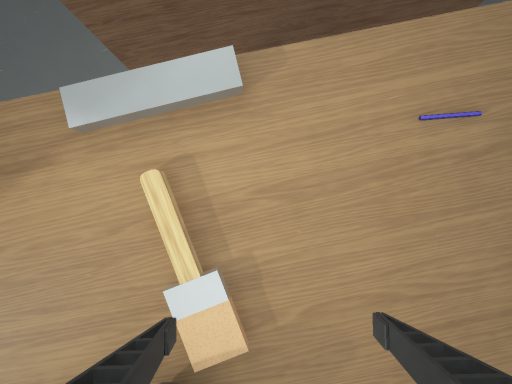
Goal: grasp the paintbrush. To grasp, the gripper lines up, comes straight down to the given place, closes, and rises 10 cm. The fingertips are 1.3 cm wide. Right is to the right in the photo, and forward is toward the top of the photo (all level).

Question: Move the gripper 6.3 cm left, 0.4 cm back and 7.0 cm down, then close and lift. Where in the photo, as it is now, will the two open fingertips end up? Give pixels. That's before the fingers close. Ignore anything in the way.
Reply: (122, 290) and (255, 287)

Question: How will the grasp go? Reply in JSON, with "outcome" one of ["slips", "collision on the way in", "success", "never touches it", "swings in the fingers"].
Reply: {"outcome": "never touches it"}

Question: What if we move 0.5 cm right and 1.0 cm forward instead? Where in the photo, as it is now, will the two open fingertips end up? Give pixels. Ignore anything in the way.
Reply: (185, 310) and (380, 306)

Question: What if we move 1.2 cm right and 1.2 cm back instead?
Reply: (198, 351) and (394, 346)

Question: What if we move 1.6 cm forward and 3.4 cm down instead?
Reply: (191, 278) and (349, 274)

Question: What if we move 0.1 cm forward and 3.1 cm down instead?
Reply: (190, 304) and (351, 300)
